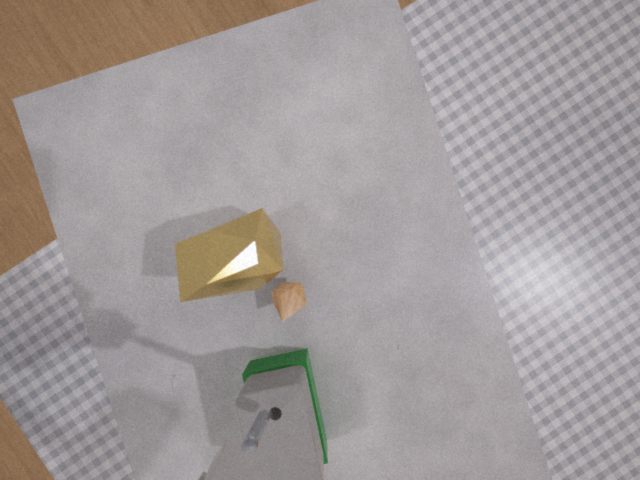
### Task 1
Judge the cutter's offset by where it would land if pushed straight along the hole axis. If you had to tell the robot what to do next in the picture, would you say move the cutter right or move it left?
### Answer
I'd say move it right.

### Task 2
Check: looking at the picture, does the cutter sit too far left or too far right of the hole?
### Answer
Too far left

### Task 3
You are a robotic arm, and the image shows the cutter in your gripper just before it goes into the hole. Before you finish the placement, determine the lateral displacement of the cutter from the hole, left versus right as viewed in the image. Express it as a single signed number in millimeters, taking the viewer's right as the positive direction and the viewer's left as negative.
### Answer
-5.1 mm

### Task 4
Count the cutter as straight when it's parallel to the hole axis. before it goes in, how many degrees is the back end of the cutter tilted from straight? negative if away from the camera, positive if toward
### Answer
+13°

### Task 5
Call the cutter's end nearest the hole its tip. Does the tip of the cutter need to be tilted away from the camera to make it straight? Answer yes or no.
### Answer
no

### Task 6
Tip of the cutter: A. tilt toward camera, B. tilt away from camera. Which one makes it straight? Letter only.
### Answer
A

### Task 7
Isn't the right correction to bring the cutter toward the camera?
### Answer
No
